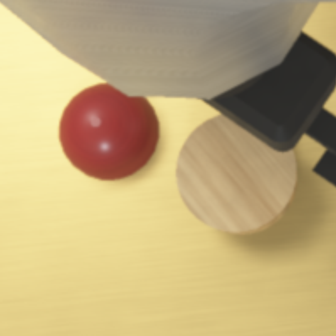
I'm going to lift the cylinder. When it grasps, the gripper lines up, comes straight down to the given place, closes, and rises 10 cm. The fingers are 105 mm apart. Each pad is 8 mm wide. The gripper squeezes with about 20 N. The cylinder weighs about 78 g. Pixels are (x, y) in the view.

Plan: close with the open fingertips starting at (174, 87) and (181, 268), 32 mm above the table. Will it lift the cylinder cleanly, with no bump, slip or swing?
No
